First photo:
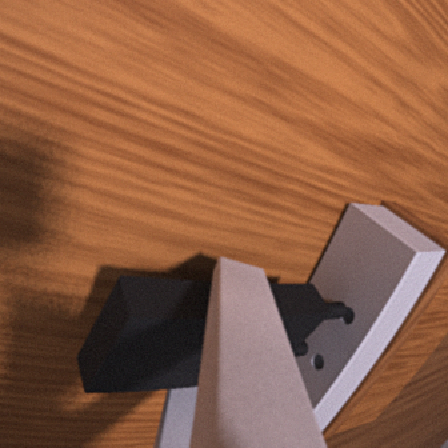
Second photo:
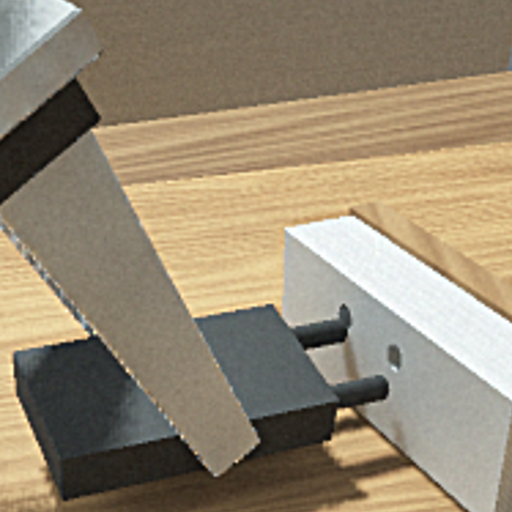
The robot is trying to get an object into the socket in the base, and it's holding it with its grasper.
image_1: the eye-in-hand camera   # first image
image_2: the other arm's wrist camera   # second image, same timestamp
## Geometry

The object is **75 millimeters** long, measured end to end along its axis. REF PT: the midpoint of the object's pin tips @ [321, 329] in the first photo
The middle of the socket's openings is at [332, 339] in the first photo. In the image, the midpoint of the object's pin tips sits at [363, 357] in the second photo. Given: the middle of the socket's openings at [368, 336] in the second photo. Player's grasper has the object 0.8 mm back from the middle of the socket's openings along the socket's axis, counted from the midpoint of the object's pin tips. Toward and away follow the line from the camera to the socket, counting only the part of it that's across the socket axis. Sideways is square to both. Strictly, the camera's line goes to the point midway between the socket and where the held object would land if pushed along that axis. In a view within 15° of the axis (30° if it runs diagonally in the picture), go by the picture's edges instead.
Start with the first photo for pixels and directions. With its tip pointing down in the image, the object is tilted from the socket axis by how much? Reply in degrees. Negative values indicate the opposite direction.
+1.9
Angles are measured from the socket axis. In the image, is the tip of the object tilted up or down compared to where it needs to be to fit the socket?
down
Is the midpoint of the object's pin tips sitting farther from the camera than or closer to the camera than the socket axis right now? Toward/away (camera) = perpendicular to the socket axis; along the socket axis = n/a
farther
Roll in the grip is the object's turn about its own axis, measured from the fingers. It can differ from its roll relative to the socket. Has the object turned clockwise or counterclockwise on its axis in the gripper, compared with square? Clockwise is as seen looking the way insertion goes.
clockwise
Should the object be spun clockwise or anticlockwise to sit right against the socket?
anticlockwise
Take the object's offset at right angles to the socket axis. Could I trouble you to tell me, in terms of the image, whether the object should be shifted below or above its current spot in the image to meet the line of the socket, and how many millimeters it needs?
Below, 4.0 mm
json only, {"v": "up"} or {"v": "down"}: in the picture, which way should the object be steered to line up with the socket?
{"v": "down"}
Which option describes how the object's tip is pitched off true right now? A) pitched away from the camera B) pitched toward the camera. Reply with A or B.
A
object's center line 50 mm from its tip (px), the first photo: [191, 340]
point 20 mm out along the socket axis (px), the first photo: [286, 348]
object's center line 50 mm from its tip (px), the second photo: [151, 401]
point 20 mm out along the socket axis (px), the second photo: [288, 355]
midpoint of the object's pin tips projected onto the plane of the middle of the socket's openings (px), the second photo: [366, 357]
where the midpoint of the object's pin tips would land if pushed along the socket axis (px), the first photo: [323, 329]
